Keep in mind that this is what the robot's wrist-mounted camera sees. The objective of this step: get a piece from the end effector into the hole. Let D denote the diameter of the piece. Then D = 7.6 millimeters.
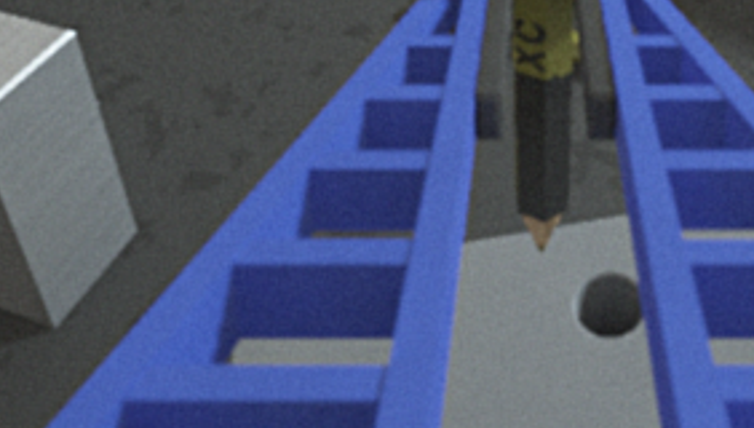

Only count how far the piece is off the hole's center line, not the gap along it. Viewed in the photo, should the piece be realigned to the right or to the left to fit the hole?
Right
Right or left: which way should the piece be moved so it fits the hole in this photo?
right
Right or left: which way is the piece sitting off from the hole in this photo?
left
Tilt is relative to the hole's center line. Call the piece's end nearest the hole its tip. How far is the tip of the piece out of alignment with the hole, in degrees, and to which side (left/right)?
7 degrees, left
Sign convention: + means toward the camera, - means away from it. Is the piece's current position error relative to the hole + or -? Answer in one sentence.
The error is +.
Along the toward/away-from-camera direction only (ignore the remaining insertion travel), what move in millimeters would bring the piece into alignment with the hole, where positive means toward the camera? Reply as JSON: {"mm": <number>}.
{"mm": -1.6}
